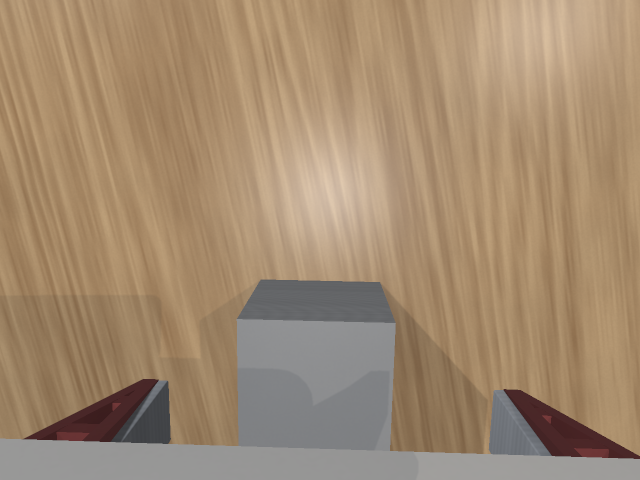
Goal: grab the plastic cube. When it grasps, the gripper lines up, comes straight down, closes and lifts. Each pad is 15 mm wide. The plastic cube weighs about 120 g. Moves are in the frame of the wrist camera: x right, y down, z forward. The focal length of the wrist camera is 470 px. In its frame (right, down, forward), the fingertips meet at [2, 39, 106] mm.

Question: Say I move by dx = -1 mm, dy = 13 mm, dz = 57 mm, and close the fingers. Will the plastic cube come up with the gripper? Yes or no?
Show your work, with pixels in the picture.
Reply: Open fingertips: [220, 387] and [428, 393]
Their height above the table: 44 mm
Way in: clear.
The fingers overlap it by 7 mm from their tips.
Width at the pads: 50 mm
Once gripped, the pads press on it head-on.
Weight: about 120 g
Center of mass: [317, 362], 2 mm horizontally from the middle of where it's gripped
The pads can hold that.
Answer: Yes
